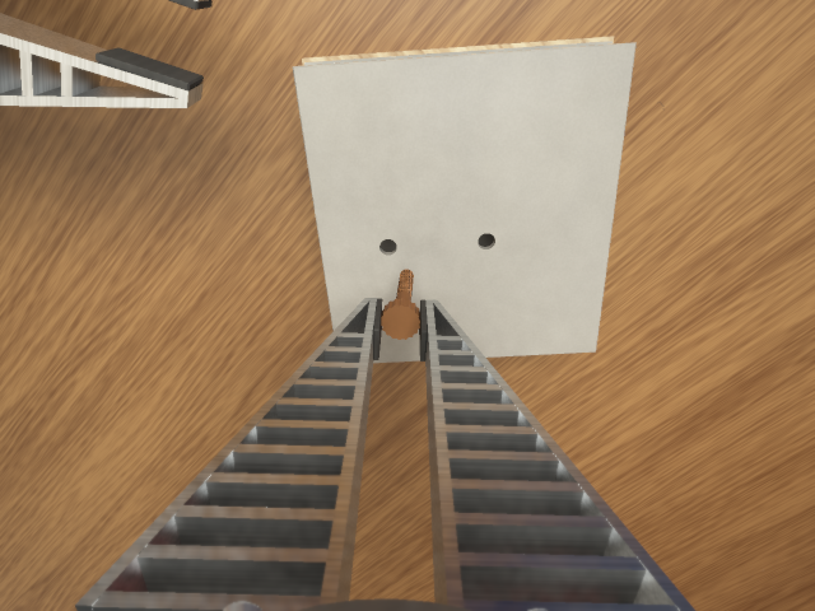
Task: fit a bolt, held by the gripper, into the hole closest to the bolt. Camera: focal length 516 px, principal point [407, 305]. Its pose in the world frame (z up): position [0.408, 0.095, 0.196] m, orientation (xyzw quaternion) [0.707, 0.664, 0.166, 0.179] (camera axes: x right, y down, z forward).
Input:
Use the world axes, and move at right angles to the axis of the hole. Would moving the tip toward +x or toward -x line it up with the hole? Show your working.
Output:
Move to the right ≈ -7.0 mm, along [0.12, 0.99, 0.00]
Move further from the camera ≈ -9.3 mm, along [0.99, -0.12, 0.00]
x: -7.0 × 0.12 + -9.3 × 0.99 = -10.0 mm
Final answer: -x
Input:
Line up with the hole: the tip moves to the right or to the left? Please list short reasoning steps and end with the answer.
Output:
Tip at [406, 275], hole at [388, 247]
Gap along the axis ≈ 2.2 mm
Pushed straight in, it lands at [406, 272]
Its miss has a component of 20.0 px to the right
Scale that way ≈ 2.83 px/mm
Offset = 20.0 / 2.83 = 7.1 mm
Final answer: left
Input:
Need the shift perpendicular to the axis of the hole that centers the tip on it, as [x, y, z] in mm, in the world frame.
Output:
[-10.1, -5.9, 0.0]
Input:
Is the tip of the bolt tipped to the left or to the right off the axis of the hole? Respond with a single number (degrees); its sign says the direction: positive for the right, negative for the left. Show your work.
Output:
Tip at [406, 275]
30 mm back along its center line: [401, 317]
If it were straight, that would be at [406, 317]
The difference has a component of 5.1 px to the left
At about 3.3 px/mm, that's 5.1 / 3.3 = 1.5 mm
Its back end leans asin(1.5 / 30) = 3° that way, so its tip points to the right
Final answer: 3
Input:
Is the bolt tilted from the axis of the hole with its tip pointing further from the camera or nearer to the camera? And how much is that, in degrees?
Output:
0°
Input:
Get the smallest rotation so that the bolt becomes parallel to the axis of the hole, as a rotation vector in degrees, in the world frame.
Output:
[-3, 0, 0]
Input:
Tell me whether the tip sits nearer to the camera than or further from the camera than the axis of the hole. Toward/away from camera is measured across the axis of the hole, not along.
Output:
further
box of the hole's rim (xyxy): [379, 239, 396, 255]
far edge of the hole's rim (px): [387, 255]
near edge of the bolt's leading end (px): [407, 269]
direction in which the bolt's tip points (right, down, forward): [0.06, -0.47, 0.88]
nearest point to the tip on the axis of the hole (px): [388, 249]
